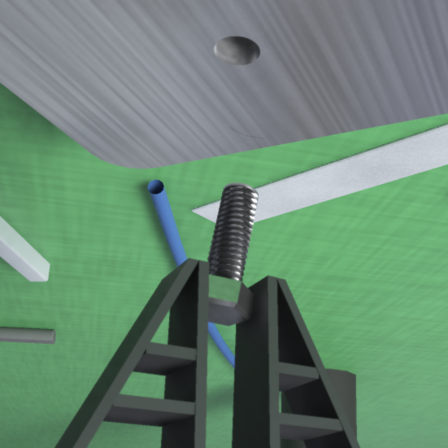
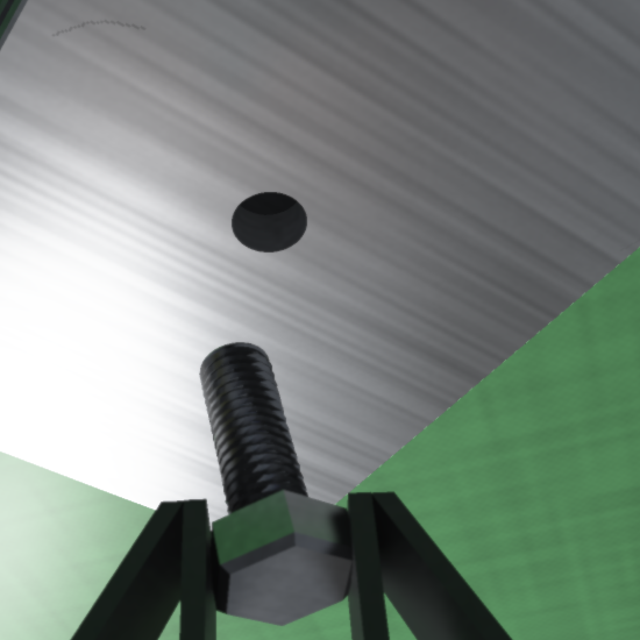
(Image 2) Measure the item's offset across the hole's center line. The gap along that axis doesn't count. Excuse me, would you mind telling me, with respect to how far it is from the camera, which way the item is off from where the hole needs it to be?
Too near the camera
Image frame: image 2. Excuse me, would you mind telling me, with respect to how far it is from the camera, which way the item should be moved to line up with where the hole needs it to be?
Farther from the camera
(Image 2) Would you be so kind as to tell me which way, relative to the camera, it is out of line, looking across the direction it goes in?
Toward the camera
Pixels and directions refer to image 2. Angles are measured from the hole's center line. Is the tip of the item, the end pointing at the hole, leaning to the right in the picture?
No
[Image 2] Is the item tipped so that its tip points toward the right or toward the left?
Its tip points toward the left.
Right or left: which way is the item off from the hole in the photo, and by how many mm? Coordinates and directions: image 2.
Left, 3.6 mm
